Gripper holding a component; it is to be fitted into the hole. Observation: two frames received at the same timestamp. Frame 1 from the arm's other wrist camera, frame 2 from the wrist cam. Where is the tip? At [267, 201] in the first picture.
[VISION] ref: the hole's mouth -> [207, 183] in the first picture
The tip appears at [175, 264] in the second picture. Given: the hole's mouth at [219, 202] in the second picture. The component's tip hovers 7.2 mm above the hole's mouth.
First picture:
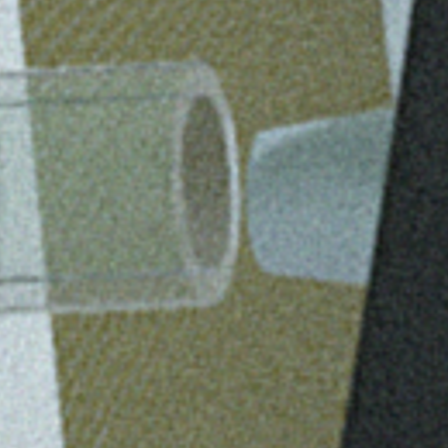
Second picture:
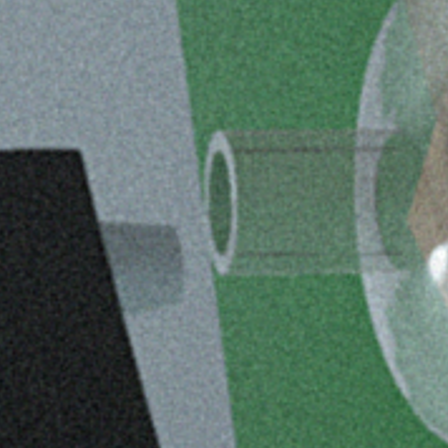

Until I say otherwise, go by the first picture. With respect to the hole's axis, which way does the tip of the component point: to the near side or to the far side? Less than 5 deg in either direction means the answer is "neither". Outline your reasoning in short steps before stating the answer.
Tip at [267, 201]
10 mm back along its center line: [391, 198]
If it were straight, that would be at [392, 195]
The difference has a component of 1.0 px to the near side
At about 1.91 px/mm, that's 1.0 / 1.91 = 0.5 mm
Its back end leans asin(0.5 / 10) = 3° that way, so its tip points to the far side
Final answer: neither
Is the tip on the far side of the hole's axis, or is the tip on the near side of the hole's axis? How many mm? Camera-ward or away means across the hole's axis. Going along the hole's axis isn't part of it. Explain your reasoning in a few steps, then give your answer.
The first picture: tip at [267, 201], hole at [207, 183]
The second picture: tip at [175, 264], hole at [219, 202]
Let g be the gap along the axis, d the offset away from the first picture's camera, and s the offset downward in the first picture
s ≈ 1.8 mm
In the first picture it looks 4.5 mm out along the axis: 0.96 g + 0.26 d = 4.5
In the second picture it looks 8.9 mm across the axis (down is positive): -1.0 d - 0.04 s = 8.9
Solving: g = 7.1 mm, d = -9.0 mm
Final answer: near side, 9.0 mm
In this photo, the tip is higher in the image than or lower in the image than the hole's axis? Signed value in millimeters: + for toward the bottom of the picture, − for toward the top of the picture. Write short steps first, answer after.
Tip at [267, 201], hole at [207, 183]
Gap along the axis ≈ 7.2 mm
Pushed straight in, it lands at [178, 206]
Its miss has a component of 21.4 px toward the bottom of the picture
Scale that way ≈ 12.11 px/mm
Offset = 21.4 / 12.11 = 1.8 mm
Final answer: 1.8
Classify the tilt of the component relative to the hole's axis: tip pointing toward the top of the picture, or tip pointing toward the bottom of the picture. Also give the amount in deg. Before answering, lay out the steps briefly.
Tip at [267, 201]
10 mm back along its center line: [391, 198]
If it were straight, that would be at [392, 195]
The difference has a component of 2.1 px toward the bottom of the picture
At about 12.67 px/mm, that's 2.1 / 12.67 = 0.2 mm
Its back end leans asin(0.2 / 10) = 1° that way, so its tip points toward the top of the picture
Final answer: up, 1 deg
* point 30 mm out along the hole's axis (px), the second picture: [15, 204]
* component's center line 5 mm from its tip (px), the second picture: [140, 266]
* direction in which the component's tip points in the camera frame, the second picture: [1.00, -0.06, 0.03]
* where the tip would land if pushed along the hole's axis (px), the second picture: [224, 264]
